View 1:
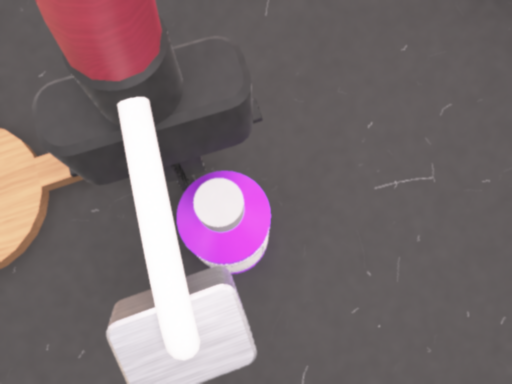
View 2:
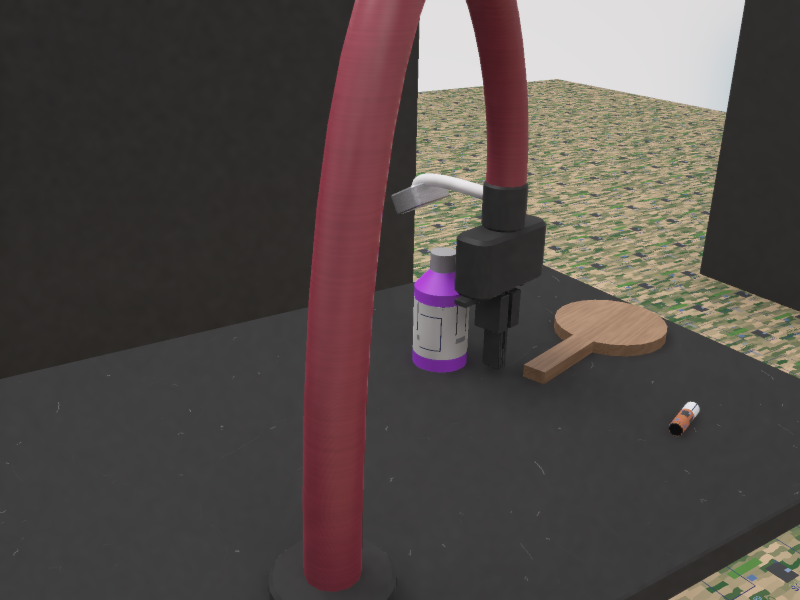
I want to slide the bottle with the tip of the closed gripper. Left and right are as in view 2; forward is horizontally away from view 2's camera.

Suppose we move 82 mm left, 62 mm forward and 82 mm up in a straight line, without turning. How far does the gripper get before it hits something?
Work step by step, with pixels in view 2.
Path of the gripper's tip: [493, 365] to [418, 272]
Height above the table: 7 mm to 89 mm
After 18 mm, a finger hits the bottle at [465, 292].
Answer: About 18 mm
